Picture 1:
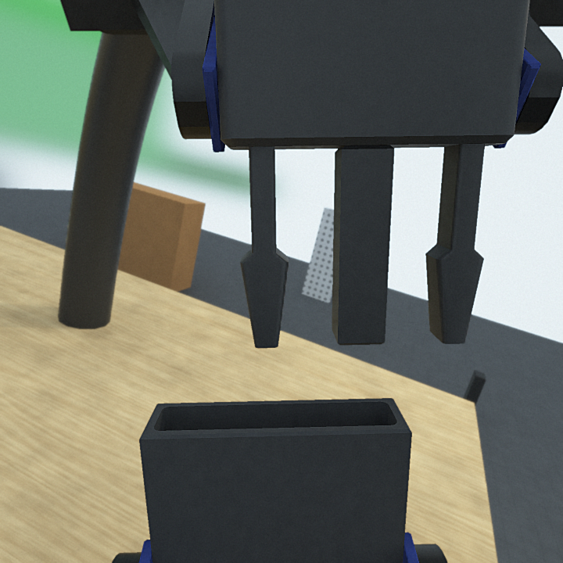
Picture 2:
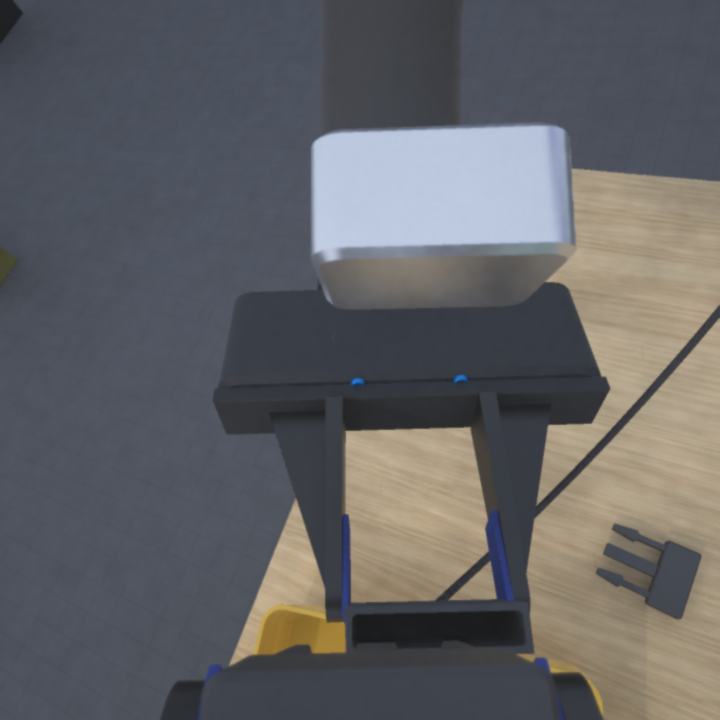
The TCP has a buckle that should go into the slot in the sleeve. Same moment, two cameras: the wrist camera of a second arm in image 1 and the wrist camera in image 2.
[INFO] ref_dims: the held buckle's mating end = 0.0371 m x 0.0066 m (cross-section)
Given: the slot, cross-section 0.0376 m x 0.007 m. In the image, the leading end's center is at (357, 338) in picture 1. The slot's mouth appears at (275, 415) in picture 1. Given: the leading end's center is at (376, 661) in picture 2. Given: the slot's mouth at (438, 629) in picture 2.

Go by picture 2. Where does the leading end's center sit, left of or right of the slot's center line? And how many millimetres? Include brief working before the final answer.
Leading end at (376, 661), slot at (438, 629)
Gap along the axis ≈ 11.1 mm
Pushed straight in, it lands at (376, 654)
Its miss has a component of 62.3 px left
Scale that way ≈ 4.62 px/mm
Offset = 62.3 / 4.62 = 13.5 mm
=> Left, 13.5 mm
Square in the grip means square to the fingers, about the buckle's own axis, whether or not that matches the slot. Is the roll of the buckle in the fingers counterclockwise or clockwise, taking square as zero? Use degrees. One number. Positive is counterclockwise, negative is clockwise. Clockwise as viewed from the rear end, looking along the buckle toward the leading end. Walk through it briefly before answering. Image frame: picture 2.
Across its leading end, its midline runs from (292, 663) to (462, 659)
Square in the fingers, that would run from (292, 663) to (462, 659)
So it's rolled about 0°
=> 0
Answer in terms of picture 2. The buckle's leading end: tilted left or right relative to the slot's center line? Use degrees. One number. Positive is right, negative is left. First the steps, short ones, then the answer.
Leading end at (376, 661)
30 mm back along its center line: (377, 687)
If it were straight, that would be at (377, 687)
The difference has a component of 0.0 px left
At about 6.88 px/mm, that's 0.0 / 6.88 = 0.0 mm
Its rear end leans asin(0.0 / 30) = 0° that way
=> 0
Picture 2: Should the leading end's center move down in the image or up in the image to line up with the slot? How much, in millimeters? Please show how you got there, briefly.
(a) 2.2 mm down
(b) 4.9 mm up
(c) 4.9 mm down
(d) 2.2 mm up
Leading end at (376, 661), slot at (438, 629)
Gap along the axis ≈ 11.1 mm
Pushed straight in, it lands at (376, 654)
Its miss has a component of 25.0 px down in the image
Scale that way ≈ 5.15 px/mm
Offset = 25.0 / 5.15 = 4.9 mm
=> b
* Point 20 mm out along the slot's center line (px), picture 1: (273, 295)
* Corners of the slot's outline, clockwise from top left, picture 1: (163, 406), (387, 401), (399, 424), (152, 430)
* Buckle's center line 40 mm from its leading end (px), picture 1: (365, 72)
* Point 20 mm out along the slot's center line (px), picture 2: (450, 638)
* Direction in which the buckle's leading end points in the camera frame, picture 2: [0.03, 0.37, 0.93]
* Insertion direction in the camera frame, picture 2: [0.03, 0.37, 0.93]
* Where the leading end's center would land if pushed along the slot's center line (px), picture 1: (355, 399)
